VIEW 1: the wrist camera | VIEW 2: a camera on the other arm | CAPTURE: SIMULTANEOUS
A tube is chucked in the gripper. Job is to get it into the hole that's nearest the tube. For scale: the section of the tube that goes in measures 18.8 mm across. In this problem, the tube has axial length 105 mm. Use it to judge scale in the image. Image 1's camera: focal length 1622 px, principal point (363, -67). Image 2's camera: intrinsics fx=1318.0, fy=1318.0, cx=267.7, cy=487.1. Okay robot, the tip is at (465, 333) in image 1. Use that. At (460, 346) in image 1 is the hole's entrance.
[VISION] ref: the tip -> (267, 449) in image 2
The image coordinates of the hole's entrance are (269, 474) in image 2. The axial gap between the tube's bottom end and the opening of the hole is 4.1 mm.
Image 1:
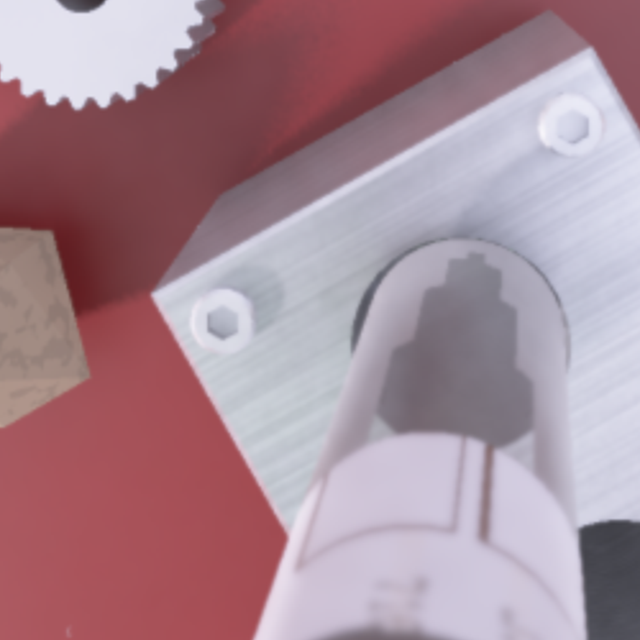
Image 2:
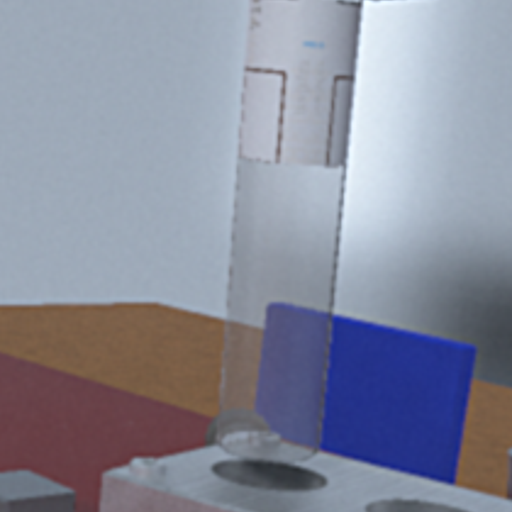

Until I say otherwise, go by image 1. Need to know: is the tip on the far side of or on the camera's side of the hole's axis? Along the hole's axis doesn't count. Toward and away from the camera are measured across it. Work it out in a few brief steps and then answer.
Image 1: tip at (465, 333), hole at (460, 346)
Image 2: tip at (267, 449), hole at (269, 474)
Let g be the gap along the axis, d the offset away from image 1's camera, and s the offset to the right in image 1
s ≈ 0.5 mm
In image 1 it looks -1.2 mm out along the axis: 0.27 g + 0.96 d - 0.01 s = -1.2
In image 2 it looks 4.6 mm out along the axis: 0.97 g - 0.2 d + 0.14 s = 4.6
Solving: g = 4.2 mm, d = -2.4 mm
So: camera's side
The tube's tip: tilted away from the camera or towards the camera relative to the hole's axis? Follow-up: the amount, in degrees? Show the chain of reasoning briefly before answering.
Tip at (465, 333)
50 mm back along its center line: (434, 564)
If it were straight, that would be at (483, 539)
The difference has a component of 22.8 px away from the camera
At about 15.29 px/mm, that's 22.8 / 15.29 = 1.5 mm
Its tail end leans asin(1.5 / 50) = 2° that way, so its tip points towards the camera
So: 2° towards
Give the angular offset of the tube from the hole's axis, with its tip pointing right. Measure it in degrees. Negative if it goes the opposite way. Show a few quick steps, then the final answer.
Tip at (465, 333)
50 mm back along its center line: (434, 564)
If it were straight, that would be at (483, 539)
The difference has a component of 51.1 px left
At about 15.41 px/mm, that's 51.1 / 15.41 = 3.3 mm
Its tail end leans asin(3.3 / 50) = 4° that way, so its tip points right
So: +4
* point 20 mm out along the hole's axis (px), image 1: (465, 410)
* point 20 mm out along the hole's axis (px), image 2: (283, 367)
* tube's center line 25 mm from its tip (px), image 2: (279, 314)
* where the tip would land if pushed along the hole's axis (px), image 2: (265, 471)
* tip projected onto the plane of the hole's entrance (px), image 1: (464, 321)
